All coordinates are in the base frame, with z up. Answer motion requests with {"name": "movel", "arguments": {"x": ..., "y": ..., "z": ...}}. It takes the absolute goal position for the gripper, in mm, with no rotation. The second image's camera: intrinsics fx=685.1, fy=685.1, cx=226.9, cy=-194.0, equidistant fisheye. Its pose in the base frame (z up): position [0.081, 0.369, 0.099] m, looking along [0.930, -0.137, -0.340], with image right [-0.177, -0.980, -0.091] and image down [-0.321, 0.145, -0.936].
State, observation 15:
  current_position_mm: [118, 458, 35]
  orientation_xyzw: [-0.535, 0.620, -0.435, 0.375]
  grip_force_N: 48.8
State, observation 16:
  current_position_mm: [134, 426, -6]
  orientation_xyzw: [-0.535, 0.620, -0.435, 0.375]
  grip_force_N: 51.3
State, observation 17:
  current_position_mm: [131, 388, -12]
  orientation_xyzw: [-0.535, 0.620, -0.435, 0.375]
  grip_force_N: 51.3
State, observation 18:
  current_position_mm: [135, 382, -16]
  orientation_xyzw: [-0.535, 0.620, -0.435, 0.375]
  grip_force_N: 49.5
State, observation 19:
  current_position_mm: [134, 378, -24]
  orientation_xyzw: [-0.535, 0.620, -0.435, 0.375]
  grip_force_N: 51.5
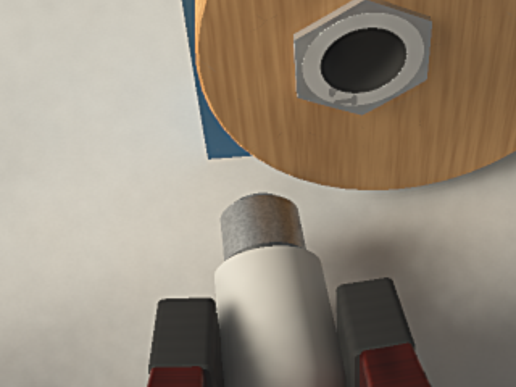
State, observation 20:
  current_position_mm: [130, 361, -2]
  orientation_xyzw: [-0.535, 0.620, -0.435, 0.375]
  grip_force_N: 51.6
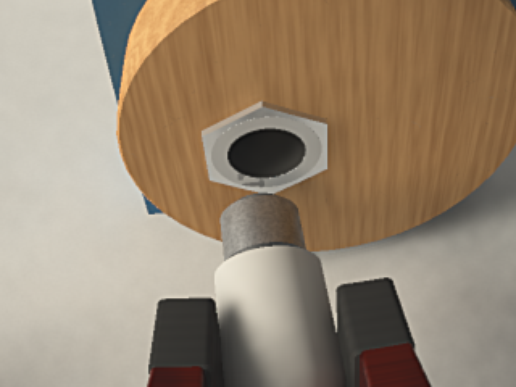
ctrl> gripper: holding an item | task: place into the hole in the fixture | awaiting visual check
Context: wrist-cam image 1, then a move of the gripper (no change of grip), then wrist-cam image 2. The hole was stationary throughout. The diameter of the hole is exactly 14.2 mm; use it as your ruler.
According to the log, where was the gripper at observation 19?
[134, 378, -24]

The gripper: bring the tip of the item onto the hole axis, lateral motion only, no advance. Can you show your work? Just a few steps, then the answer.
Now at [130, 361, -2]
Move by [0, -2, 5]
x: 130 + 0 = 130
y: 361 - 2 = 359
z: -2 + 5 = 3
So: {"name": "movel", "arguments": {"x": 130, "y": 359, "z": 3}}
